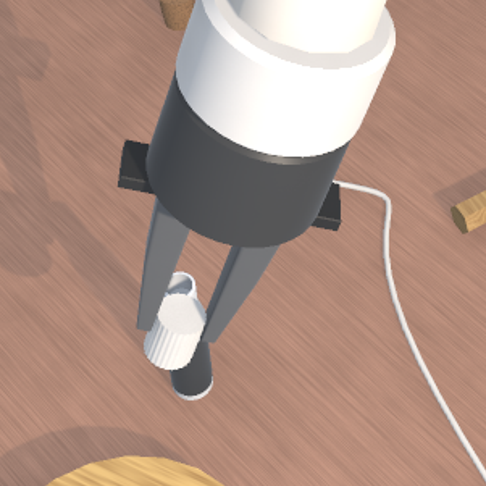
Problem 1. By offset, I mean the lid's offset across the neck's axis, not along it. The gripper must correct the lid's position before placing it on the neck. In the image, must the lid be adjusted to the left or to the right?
To the right

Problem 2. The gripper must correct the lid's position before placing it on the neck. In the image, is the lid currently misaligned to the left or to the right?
To the left

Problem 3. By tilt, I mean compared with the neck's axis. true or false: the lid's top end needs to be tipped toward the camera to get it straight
true

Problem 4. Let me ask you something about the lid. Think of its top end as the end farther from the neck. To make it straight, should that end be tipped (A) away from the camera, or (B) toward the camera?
B

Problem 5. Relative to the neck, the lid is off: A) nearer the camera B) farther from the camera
A

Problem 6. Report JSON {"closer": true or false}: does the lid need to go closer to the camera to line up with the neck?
{"closer": false}

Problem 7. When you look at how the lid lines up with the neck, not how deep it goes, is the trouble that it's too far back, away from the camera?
No

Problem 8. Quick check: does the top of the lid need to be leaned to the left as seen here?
Yes.

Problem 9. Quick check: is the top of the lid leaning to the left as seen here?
No.
